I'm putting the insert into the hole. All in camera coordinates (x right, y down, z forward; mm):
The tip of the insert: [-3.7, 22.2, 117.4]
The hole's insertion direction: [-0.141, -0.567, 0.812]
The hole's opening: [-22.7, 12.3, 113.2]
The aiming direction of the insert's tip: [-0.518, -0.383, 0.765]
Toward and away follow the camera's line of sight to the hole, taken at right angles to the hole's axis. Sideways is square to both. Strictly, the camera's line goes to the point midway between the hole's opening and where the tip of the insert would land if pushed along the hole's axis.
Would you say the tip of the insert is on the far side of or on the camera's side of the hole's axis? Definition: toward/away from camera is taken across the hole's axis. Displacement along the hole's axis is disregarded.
far side
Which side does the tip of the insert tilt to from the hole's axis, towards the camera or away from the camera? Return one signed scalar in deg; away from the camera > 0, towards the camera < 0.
+8
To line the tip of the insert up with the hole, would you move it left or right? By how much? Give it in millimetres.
18.6 mm left
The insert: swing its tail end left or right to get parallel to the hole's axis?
left
